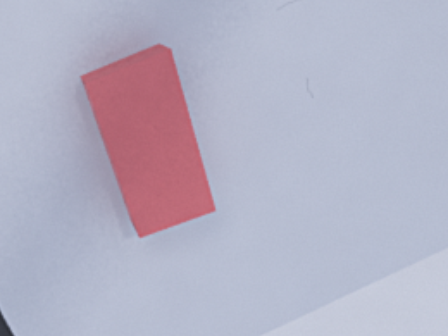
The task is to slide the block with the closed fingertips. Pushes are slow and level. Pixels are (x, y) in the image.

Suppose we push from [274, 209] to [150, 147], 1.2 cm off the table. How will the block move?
It slides, and turns clockwise by about 25° (seen from above).
